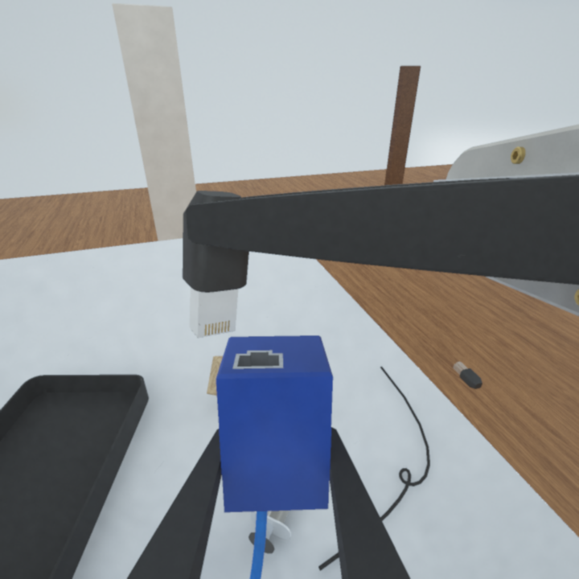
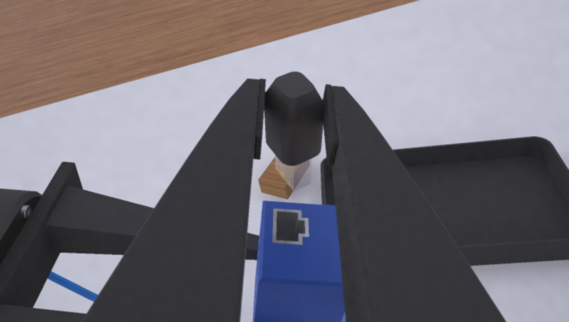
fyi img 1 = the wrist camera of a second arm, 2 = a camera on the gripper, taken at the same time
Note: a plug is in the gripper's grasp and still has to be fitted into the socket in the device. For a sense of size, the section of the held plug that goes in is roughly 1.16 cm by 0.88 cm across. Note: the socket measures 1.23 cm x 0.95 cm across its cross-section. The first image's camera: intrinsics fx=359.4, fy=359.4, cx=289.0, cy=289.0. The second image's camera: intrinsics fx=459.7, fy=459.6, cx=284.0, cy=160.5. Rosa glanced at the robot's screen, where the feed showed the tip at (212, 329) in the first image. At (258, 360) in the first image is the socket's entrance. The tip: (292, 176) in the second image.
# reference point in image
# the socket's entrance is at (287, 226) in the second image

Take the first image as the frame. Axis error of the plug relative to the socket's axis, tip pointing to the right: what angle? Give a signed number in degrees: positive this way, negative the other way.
-6

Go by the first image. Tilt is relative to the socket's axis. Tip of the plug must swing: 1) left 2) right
2
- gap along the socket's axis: 10 mm

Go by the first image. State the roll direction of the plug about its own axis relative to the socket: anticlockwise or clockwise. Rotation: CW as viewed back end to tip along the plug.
anticlockwise

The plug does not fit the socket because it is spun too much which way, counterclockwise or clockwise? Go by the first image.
counterclockwise
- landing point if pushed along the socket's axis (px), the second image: (289, 196)

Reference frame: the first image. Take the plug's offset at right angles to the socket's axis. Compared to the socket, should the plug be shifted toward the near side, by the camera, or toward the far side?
Toward the near side, 2 mm.
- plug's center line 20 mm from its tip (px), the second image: (293, 134)
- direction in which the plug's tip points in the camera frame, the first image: [-0.12, 0.93, 0.36]
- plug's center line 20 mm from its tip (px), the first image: (215, 265)
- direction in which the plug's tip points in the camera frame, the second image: [0.00, 0.66, 0.75]

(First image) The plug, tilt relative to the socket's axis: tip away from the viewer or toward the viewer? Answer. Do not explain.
away

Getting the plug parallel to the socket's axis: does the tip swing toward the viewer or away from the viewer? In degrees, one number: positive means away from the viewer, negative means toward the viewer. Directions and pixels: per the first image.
-7
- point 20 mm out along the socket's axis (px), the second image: (294, 182)
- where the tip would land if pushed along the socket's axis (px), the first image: (214, 360)

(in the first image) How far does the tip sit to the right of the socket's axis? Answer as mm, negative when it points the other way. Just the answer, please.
-13

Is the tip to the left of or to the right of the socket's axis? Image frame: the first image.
left
